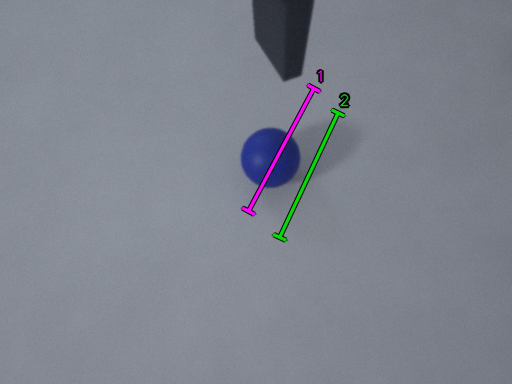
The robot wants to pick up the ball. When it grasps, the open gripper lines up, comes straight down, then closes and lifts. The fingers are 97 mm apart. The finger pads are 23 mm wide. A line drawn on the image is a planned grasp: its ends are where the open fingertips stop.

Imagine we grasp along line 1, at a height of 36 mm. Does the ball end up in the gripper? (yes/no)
no
